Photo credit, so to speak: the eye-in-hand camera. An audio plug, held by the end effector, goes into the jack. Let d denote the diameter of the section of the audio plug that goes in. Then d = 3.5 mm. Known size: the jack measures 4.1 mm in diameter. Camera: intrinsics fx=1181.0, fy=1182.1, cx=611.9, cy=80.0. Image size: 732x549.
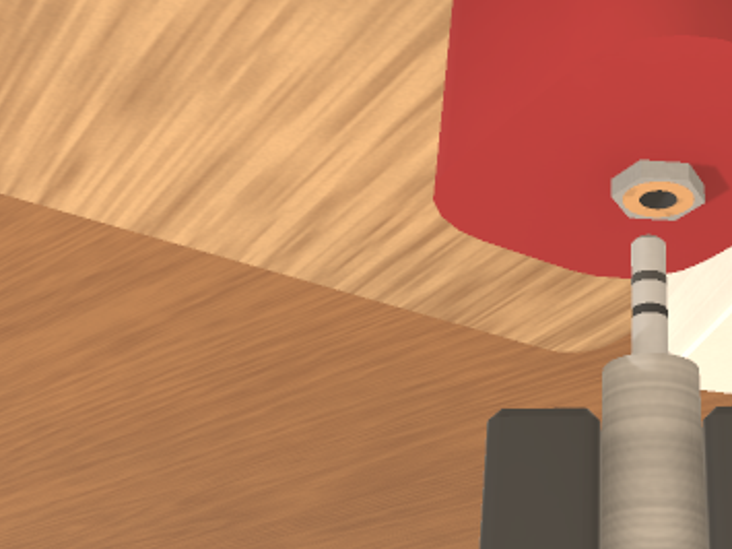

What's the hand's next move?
Move the audio plug 1.2 mm right and 2.9 mm farther from the camera. Then push it straight in.

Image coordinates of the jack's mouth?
[658, 199]

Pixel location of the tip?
[648, 240]

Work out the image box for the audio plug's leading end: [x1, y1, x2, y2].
[636, 234, 660, 245]

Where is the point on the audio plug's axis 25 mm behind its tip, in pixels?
[653, 488]

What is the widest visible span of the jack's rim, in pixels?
38 px

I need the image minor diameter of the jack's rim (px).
19 px

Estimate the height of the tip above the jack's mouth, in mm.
6.4 mm

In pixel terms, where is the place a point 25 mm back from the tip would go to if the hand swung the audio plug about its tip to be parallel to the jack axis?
[653, 488]

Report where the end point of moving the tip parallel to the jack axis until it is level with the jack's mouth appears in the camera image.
[647, 186]
